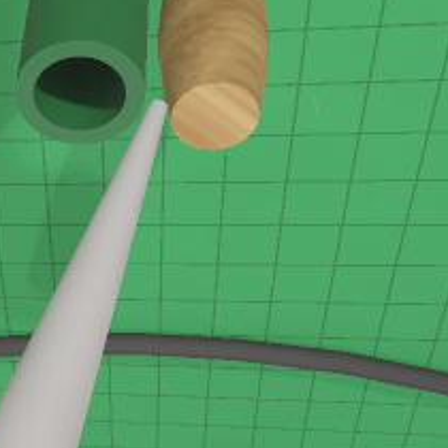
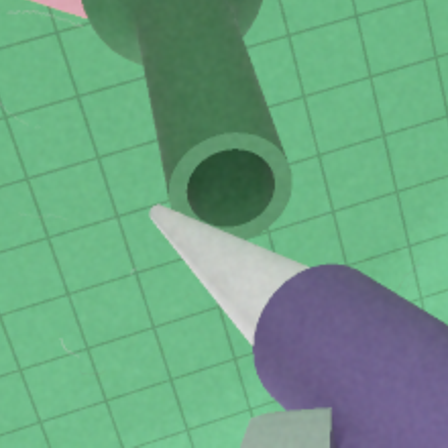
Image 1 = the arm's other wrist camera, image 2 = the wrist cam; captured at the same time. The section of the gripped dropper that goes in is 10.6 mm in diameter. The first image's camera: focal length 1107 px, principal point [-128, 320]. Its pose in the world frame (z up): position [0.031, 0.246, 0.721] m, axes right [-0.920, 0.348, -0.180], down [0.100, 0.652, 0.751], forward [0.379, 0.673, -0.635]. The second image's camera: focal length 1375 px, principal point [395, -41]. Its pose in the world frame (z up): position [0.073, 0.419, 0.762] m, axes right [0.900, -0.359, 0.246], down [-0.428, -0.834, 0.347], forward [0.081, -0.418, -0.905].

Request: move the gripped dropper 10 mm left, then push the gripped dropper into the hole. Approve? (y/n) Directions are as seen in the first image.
No. Swing the gripped dropper's back end 15° right and 14° closer to the camera, pivoting on its tip. Then make that move, and guide it straight in.
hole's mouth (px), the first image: [79, 94]
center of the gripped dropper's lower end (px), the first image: [158, 105]
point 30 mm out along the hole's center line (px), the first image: [62, 269]
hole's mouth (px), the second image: [231, 188]
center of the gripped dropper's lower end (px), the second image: [157, 213]
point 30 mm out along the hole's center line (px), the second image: [269, 326]
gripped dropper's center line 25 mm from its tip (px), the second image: [224, 263]
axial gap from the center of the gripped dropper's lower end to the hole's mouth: 2 mm
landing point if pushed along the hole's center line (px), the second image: [156, 206]
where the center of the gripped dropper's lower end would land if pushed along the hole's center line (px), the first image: [159, 96]
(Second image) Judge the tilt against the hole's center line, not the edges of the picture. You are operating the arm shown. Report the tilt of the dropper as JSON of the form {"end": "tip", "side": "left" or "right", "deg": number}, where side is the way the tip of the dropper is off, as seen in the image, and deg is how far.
{"end": "tip", "side": "left", "deg": 15}
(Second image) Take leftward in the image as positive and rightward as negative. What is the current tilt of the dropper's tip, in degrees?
15°
